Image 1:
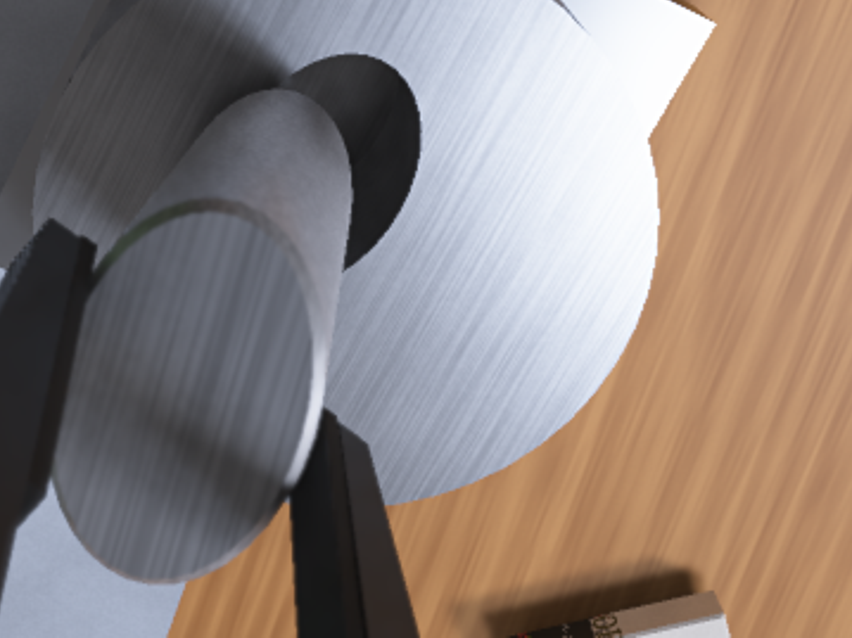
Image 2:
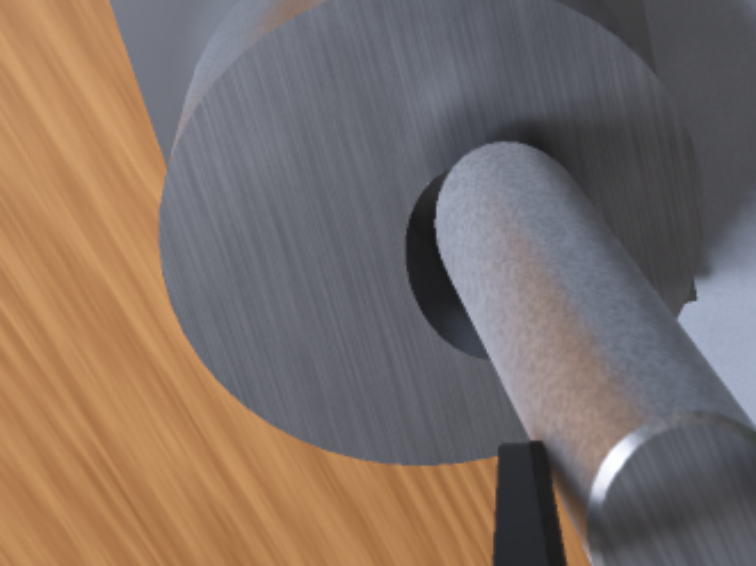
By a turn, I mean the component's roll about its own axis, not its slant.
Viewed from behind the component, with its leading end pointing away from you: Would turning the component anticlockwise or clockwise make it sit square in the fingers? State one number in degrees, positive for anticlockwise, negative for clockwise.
-23

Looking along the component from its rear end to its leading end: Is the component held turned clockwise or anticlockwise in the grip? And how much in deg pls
23° anticlockwise
